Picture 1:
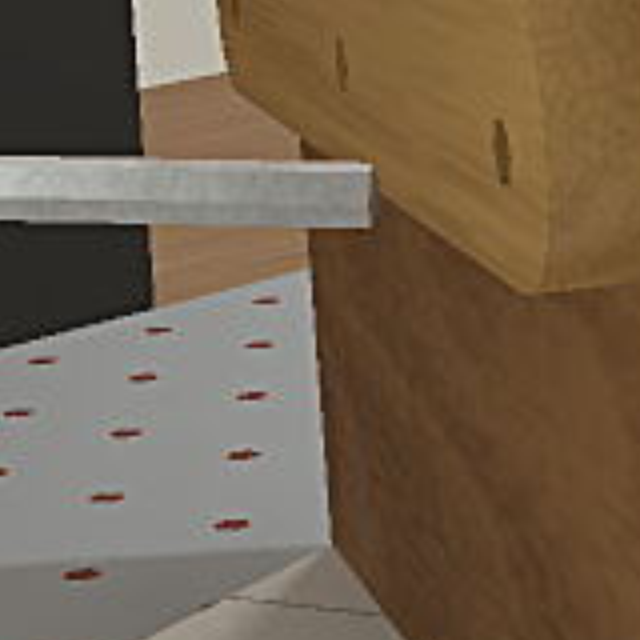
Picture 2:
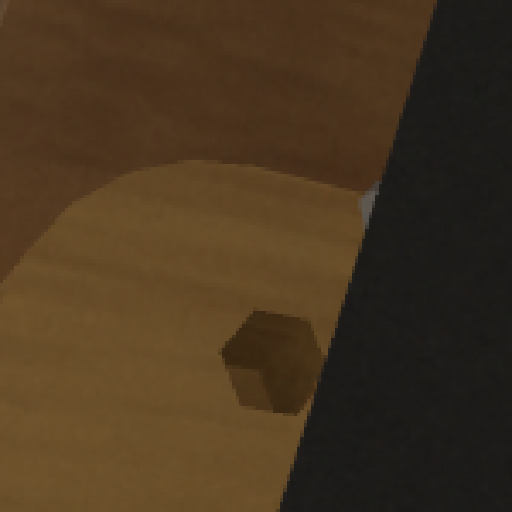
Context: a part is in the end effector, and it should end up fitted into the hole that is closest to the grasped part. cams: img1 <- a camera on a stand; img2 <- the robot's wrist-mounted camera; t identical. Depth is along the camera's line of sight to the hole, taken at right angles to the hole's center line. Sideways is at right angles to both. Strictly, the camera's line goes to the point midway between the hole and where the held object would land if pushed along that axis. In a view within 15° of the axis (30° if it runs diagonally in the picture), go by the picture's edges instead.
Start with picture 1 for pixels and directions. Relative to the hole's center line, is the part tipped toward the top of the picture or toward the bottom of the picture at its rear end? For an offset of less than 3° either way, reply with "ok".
Up
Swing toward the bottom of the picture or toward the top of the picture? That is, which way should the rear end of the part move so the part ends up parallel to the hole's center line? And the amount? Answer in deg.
7° down
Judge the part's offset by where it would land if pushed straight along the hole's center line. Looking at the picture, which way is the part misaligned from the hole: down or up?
Down
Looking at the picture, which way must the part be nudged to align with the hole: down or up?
Up
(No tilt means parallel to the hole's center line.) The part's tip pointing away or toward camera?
toward
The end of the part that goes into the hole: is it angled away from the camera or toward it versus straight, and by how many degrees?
Toward the camera, 16°
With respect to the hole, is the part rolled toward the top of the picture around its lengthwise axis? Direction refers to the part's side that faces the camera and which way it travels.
No
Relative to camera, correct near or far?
Near
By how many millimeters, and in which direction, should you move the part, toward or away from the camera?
2 mm toward the camera
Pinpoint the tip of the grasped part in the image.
(375, 195)
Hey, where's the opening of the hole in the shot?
(501, 151)
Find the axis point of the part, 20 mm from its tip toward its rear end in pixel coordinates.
(147, 191)
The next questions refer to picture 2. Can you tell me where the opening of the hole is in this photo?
(275, 361)
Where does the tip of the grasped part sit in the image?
(393, 225)
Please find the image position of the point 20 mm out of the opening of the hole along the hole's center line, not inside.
(448, 187)
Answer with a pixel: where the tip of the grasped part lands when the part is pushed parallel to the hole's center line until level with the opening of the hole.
(301, 318)
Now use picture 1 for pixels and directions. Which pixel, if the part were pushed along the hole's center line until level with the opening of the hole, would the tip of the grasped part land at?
(501, 182)
